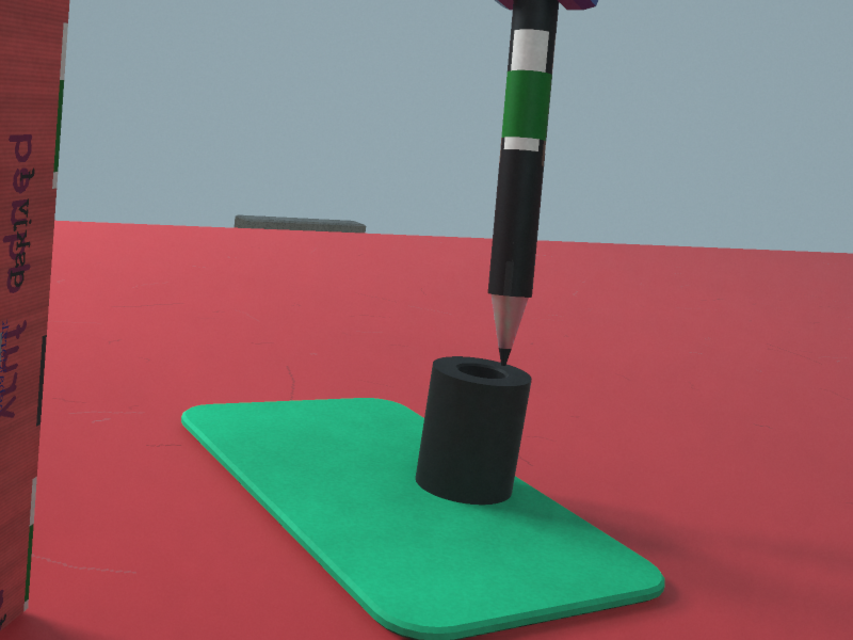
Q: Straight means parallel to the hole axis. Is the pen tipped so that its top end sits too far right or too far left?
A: left
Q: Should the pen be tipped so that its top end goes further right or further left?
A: right
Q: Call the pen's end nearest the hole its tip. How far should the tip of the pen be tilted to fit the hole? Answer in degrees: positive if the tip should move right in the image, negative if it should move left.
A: -4°
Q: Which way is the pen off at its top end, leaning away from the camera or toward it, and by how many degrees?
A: Away from the camera, 7°
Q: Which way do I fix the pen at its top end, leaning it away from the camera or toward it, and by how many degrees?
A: Toward the camera, 7°
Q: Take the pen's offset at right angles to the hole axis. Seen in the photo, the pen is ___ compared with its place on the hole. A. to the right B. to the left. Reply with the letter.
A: A
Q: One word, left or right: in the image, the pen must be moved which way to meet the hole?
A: left
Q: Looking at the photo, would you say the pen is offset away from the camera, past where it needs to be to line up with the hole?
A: Yes
